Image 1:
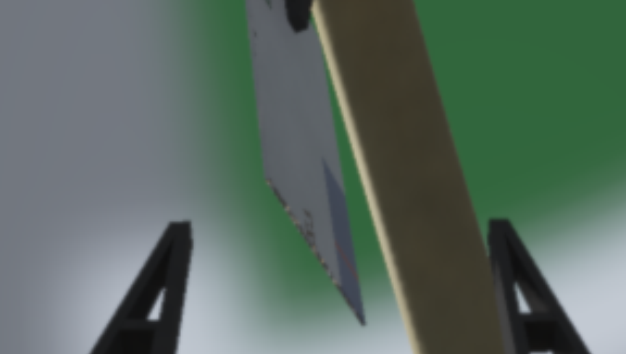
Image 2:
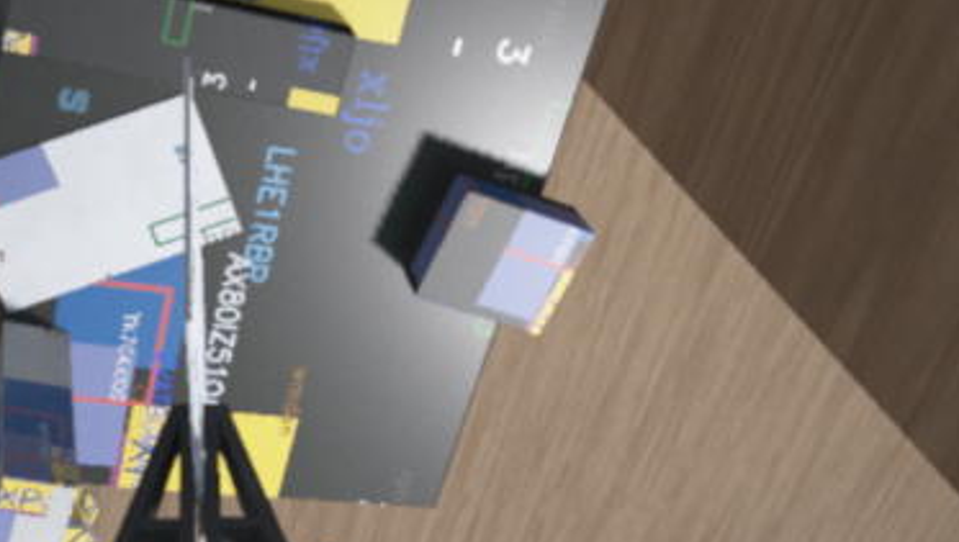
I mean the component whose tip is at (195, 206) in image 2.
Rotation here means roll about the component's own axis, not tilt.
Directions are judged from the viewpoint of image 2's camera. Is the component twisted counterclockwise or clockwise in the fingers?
counterclockwise
